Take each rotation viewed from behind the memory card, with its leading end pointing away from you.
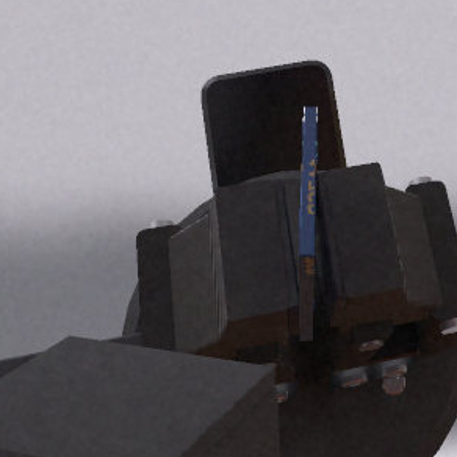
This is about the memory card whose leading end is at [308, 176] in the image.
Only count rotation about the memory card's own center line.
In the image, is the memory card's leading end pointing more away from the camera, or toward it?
toward

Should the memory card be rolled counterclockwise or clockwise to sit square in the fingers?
clockwise
